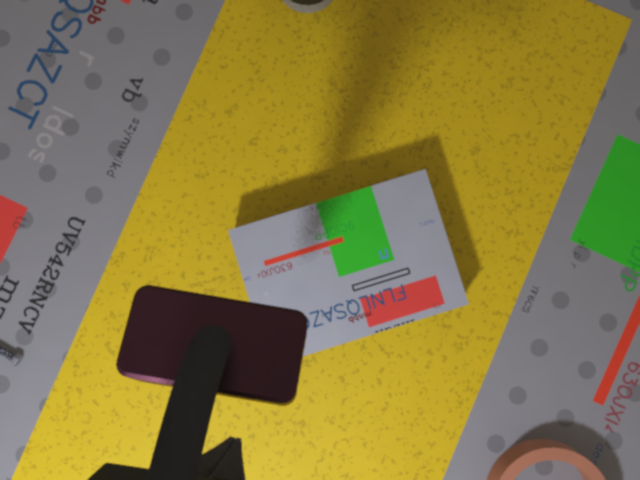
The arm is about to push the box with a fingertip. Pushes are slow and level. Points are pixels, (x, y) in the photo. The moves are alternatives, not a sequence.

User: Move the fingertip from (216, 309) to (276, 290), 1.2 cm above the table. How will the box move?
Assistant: It slides along with almost no turn.

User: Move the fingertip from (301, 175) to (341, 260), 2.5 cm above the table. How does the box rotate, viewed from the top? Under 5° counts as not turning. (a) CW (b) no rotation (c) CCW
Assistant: b

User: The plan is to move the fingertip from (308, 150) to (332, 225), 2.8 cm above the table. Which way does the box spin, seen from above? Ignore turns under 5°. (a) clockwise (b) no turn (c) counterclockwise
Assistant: b

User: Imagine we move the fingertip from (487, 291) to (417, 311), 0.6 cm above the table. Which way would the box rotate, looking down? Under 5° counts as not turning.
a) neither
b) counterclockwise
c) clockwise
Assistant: c

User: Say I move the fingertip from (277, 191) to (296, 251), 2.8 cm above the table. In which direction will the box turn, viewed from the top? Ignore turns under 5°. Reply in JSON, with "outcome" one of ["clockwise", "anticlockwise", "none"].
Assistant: {"outcome": "anticlockwise"}

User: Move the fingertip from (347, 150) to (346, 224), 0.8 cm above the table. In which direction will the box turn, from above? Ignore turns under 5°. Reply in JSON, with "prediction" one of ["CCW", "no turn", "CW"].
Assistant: {"prediction": "no turn"}

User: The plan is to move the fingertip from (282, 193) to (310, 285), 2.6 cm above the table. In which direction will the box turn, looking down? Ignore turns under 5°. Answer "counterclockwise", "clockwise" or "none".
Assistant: counterclockwise

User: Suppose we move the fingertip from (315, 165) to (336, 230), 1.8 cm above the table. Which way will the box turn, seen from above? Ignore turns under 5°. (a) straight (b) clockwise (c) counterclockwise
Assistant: a

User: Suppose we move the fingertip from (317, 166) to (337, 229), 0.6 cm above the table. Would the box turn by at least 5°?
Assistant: No
